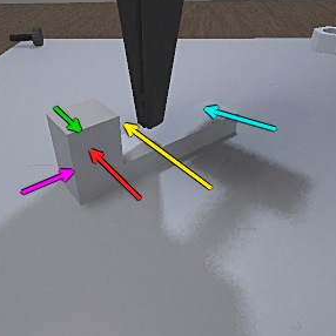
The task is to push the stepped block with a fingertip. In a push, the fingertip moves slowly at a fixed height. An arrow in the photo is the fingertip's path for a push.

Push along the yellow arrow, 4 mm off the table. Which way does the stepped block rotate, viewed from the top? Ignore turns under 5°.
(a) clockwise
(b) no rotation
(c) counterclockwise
c

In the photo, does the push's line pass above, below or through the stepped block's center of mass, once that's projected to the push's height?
Above it

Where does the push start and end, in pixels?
From (210, 187) to (126, 125)
